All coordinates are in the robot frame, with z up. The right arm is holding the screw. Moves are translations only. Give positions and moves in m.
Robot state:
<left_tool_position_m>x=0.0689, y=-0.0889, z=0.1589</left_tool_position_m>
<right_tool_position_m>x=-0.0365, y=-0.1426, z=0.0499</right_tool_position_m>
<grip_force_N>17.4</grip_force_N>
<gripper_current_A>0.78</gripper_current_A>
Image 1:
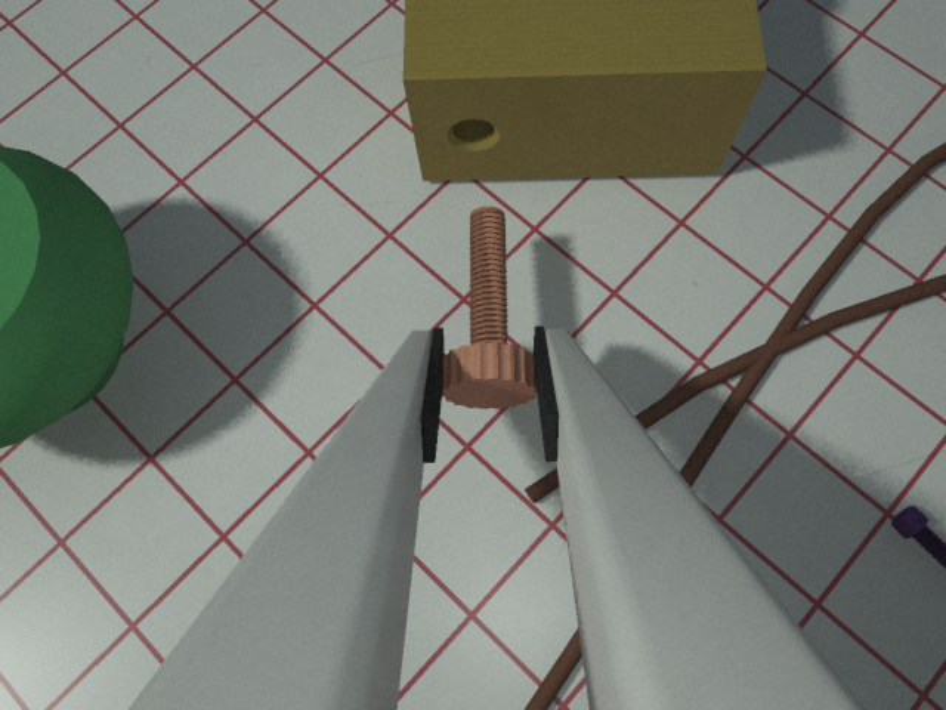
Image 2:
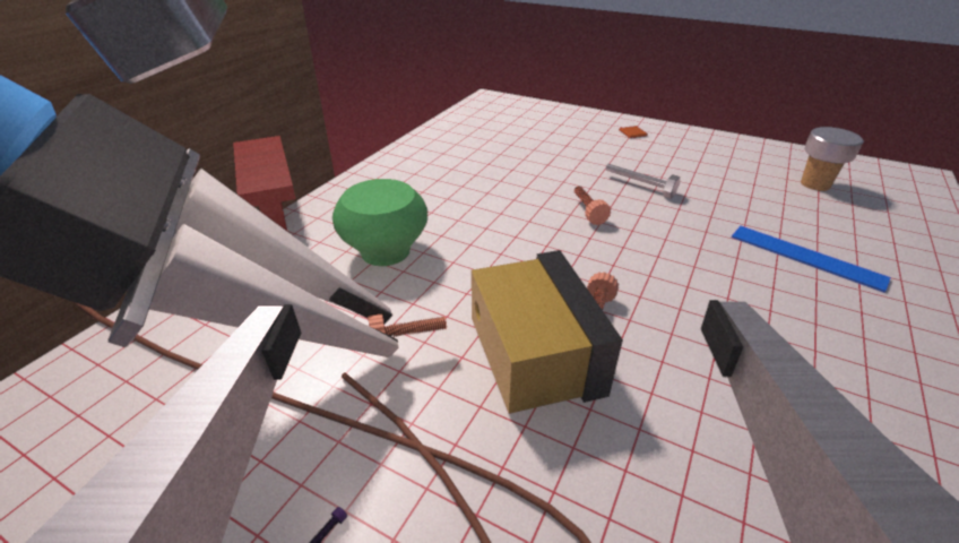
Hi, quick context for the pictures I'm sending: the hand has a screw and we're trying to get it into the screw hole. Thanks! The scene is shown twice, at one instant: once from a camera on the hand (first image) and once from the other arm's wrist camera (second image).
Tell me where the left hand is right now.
x=0.0689, y=-0.0889, z=0.1589

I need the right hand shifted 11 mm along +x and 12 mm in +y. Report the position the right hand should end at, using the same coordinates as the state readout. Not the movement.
x=-0.0255, y=-0.1306, z=0.0499
